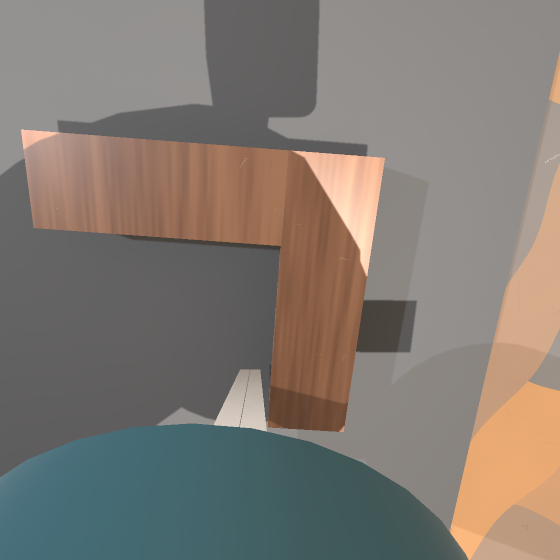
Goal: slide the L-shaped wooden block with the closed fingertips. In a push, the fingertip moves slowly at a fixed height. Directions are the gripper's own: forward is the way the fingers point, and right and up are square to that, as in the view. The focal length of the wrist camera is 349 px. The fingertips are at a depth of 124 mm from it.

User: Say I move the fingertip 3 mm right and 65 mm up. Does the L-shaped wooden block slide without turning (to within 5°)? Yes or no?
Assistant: Yes

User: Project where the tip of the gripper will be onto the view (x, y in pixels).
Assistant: [257, 188]

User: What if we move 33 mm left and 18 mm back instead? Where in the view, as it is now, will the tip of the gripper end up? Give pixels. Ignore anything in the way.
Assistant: [138, 406]
